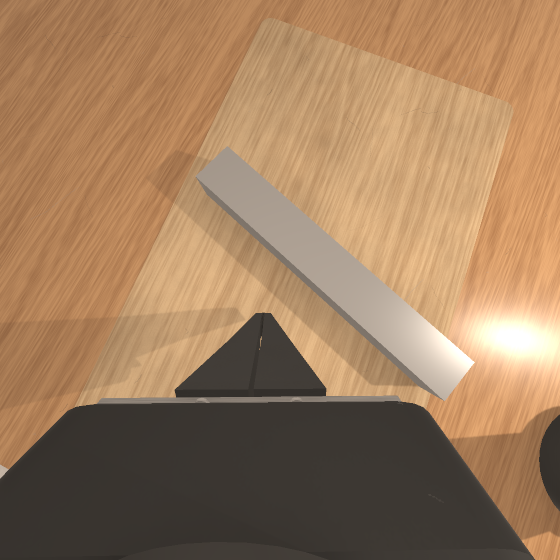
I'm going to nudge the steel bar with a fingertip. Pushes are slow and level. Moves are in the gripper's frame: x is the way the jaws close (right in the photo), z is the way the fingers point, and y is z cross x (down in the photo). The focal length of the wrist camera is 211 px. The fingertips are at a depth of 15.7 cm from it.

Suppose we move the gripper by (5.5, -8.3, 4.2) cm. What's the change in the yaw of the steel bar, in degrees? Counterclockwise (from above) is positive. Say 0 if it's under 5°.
-31

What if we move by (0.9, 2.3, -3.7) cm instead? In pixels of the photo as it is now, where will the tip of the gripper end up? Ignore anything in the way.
(274, 382)

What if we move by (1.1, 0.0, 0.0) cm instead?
(277, 317)
